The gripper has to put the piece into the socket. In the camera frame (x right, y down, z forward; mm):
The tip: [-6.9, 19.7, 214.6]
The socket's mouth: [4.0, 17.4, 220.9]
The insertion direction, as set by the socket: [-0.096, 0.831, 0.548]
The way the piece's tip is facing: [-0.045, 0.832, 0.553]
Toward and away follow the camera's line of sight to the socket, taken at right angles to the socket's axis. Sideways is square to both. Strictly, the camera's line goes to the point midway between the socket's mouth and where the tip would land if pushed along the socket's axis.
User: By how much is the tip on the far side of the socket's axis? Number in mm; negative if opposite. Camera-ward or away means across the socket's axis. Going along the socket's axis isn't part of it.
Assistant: -7.2
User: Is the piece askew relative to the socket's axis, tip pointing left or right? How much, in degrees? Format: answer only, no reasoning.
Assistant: 3° right
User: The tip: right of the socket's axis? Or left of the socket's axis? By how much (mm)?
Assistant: 10.5 mm left
